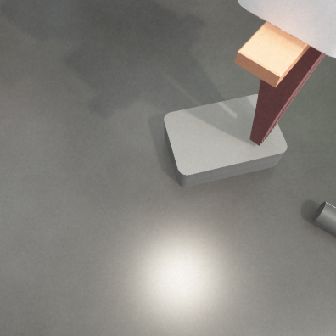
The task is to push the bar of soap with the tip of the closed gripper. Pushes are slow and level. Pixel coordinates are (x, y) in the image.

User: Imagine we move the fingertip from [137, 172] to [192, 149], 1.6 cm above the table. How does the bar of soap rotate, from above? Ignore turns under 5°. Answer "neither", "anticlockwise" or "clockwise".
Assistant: neither
